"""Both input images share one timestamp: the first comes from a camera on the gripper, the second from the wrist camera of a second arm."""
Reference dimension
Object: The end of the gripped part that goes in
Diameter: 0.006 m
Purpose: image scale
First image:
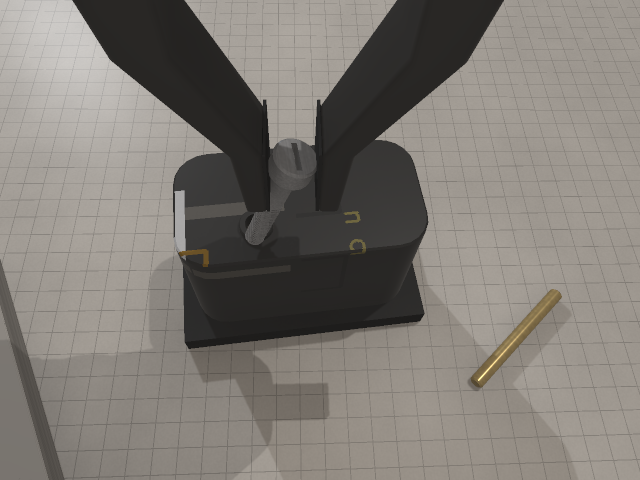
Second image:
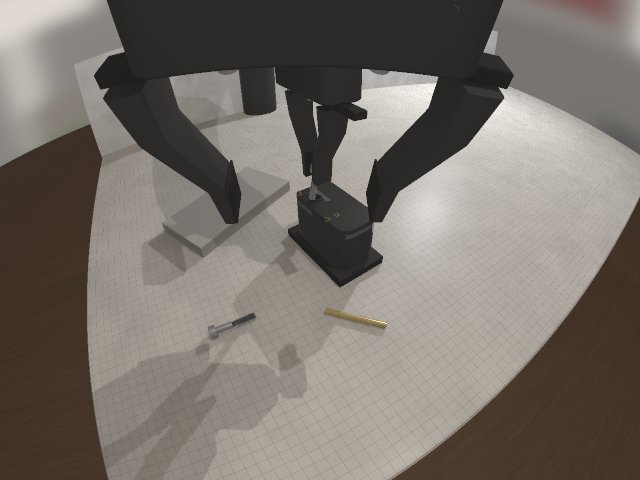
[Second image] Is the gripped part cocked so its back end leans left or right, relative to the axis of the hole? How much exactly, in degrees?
right, 8 degrees
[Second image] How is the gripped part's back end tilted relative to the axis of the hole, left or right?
right
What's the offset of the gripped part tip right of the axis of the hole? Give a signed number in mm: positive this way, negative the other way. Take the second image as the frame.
-5
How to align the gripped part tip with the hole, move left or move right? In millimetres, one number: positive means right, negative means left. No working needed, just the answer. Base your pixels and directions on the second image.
5
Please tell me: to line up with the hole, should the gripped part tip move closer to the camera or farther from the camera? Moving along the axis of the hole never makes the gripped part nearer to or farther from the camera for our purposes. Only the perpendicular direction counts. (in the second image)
farther
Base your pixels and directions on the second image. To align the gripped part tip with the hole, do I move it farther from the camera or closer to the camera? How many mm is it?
farther, 2 mm
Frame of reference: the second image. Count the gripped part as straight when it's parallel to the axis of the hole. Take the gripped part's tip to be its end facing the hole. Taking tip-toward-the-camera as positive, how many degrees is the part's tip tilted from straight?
-16 degrees
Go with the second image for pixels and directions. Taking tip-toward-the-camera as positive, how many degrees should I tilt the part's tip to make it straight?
16 degrees
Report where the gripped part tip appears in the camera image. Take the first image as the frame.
(254, 236)
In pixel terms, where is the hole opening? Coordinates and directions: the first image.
(256, 223)
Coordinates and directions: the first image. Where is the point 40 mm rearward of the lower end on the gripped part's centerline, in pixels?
(293, 161)
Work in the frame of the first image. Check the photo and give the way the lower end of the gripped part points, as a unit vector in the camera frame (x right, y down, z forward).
[-0.34, 0.44, 0.83]
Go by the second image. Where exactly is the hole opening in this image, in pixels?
(317, 197)
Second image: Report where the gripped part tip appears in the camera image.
(311, 197)
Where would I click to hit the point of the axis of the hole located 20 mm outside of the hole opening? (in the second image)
(316, 179)
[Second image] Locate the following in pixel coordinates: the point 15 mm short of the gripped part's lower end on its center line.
(313, 187)
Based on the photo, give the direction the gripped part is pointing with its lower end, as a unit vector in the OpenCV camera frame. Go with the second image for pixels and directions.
[-0.13, 0.53, 0.84]
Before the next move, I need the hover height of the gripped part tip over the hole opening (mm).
1 mm
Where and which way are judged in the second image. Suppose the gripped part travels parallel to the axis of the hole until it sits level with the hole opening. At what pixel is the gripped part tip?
(311, 198)
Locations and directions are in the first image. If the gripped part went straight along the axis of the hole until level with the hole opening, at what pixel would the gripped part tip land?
(254, 238)
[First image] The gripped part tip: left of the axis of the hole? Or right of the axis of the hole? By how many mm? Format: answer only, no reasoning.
left, 1 mm
